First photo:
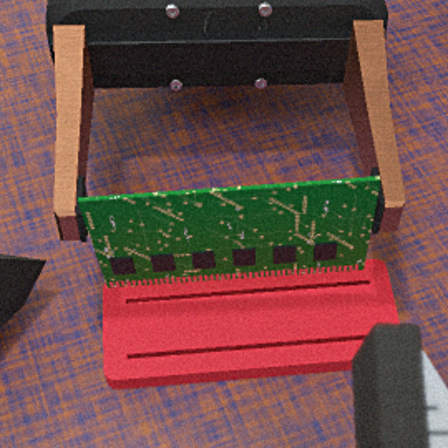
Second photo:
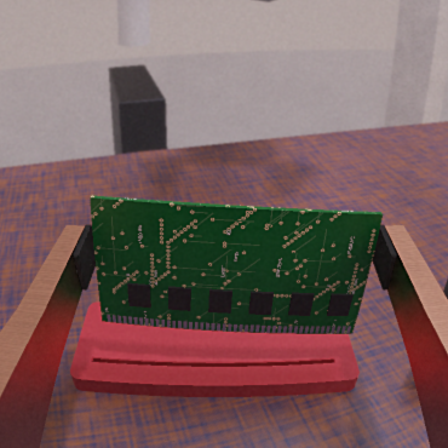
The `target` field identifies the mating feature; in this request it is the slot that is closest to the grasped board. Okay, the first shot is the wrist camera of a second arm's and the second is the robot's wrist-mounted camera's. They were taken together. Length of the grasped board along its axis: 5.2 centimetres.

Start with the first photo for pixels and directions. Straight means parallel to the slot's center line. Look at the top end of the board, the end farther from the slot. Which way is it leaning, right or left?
Left
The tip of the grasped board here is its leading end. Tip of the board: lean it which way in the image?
Left
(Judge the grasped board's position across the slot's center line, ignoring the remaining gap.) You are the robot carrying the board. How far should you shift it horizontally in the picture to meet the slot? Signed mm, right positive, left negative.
+5 mm
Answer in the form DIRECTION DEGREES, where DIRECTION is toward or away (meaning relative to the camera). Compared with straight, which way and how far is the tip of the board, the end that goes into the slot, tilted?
away 4
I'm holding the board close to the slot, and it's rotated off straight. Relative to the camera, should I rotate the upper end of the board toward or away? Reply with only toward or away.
away
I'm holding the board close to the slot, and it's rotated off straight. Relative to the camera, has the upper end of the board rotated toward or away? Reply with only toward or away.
toward
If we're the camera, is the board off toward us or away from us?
toward us
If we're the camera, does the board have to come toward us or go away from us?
away from us
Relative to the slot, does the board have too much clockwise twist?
Yes.
